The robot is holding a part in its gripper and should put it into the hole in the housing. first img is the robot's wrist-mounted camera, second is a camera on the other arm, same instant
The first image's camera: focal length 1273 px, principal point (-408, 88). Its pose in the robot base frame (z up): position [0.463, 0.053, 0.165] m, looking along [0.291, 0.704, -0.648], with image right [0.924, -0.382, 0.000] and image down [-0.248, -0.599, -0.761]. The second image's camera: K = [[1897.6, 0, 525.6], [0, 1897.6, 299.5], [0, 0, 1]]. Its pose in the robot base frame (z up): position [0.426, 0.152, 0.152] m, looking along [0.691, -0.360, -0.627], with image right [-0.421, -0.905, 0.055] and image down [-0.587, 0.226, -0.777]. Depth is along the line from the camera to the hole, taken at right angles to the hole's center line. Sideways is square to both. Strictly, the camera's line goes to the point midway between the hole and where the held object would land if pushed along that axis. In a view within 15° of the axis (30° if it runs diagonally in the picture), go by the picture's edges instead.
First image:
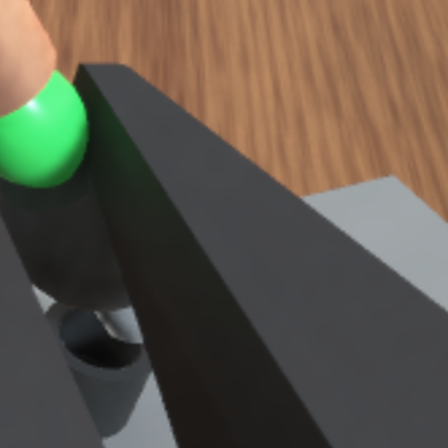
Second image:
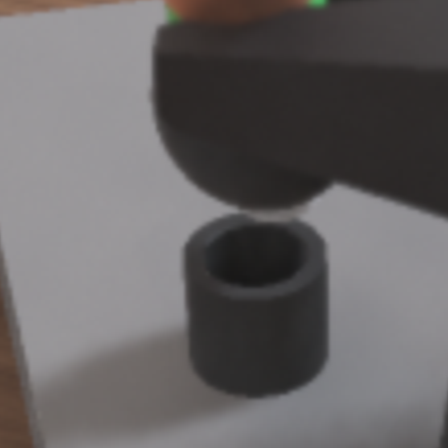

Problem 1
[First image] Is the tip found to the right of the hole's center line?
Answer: Yes
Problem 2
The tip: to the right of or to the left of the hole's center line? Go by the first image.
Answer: Right
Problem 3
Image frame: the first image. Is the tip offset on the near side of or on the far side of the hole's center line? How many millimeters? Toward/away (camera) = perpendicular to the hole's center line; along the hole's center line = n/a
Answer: 0.3 mm to the near side
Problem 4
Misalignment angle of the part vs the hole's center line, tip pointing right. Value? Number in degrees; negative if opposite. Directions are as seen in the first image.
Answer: 28
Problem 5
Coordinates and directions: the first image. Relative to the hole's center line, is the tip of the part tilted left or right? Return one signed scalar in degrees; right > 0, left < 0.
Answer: 28
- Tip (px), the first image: (141, 312)
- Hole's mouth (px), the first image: (100, 336)
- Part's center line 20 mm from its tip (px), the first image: (73, 202)
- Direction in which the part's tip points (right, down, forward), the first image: [0.56, 0.63, 0.53]
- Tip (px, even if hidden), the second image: (275, 178)
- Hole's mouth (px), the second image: (255, 253)
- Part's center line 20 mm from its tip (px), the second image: (259, 82)
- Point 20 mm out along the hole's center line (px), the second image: (246, 50)
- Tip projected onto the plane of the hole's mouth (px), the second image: (277, 238)
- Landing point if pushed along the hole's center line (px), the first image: (125, 348)
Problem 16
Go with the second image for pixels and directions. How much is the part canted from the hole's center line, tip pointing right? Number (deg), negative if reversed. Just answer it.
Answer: 3
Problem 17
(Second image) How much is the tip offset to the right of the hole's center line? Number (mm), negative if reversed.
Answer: 1.9
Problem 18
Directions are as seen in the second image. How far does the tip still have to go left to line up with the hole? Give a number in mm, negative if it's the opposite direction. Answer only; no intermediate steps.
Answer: 1.9
